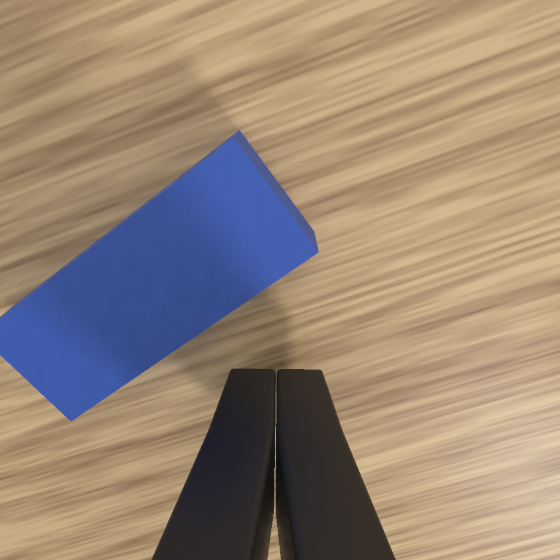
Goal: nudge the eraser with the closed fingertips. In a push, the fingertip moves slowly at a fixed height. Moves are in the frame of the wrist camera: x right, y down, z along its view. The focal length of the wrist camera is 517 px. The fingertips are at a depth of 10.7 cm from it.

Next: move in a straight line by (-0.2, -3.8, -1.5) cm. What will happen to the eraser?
It slides, and turns counterclockwise by about 30° (seen from above).
